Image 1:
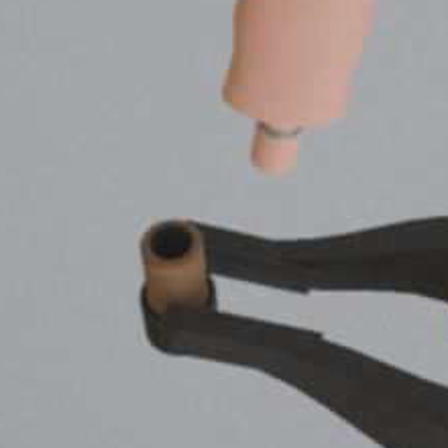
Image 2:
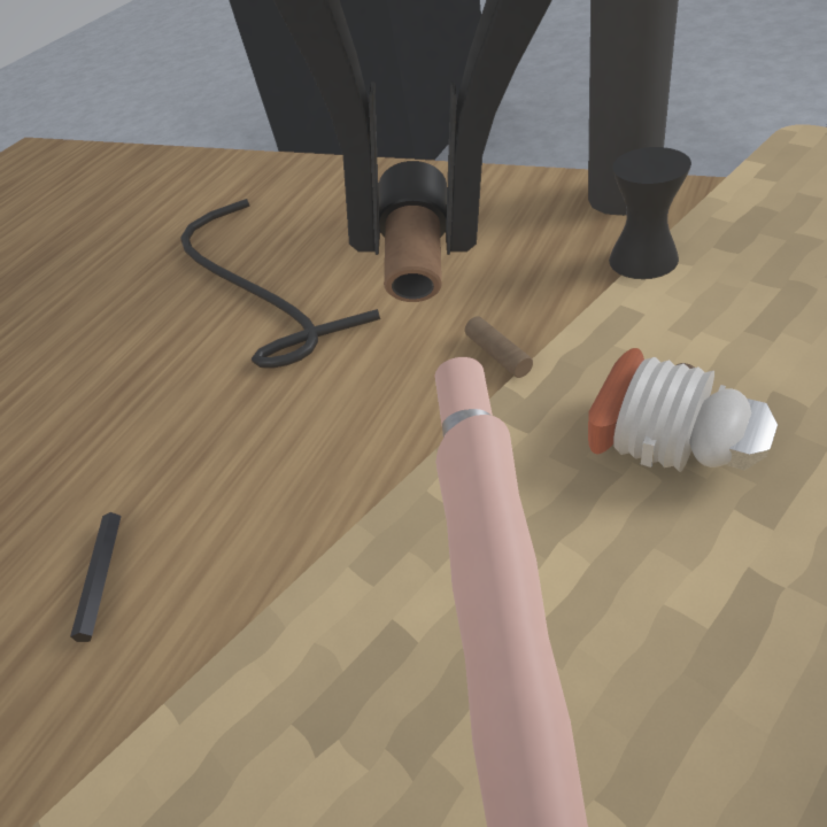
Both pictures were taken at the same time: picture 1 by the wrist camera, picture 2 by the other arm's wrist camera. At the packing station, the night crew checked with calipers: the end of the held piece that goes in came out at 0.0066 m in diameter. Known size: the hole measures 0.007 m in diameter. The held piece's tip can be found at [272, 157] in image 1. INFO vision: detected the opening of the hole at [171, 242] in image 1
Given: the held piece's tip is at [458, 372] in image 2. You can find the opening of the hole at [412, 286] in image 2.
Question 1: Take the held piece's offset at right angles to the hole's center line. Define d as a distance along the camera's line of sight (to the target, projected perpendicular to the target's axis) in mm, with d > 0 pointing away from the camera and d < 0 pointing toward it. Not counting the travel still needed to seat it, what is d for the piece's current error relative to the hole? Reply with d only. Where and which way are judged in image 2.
-17.1

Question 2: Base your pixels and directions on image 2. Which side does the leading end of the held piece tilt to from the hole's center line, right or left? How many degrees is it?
Left, 6°

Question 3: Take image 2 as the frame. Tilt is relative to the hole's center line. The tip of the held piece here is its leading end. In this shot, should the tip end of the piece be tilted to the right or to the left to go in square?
It should be tilted to the right.

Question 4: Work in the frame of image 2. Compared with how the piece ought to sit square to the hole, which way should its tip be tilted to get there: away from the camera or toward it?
Toward it
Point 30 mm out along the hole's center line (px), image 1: [154, 115]
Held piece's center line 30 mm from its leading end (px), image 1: [302, 15]
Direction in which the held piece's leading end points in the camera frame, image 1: [-0.17, 0.64, 0.75]
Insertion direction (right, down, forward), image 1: [-0.02, 0.71, 0.70]
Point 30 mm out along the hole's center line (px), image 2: [412, 441]
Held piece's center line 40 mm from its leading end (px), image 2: [510, 680]
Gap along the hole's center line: 27.4 mm
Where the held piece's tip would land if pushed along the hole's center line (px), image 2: [453, 217]
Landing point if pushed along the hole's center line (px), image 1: [276, 270]

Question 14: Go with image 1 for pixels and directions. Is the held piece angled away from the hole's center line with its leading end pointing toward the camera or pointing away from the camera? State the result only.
Away

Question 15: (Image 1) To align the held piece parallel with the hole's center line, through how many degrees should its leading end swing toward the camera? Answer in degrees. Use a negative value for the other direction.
6

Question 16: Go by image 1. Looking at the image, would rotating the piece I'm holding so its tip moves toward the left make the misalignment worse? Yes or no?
Yes
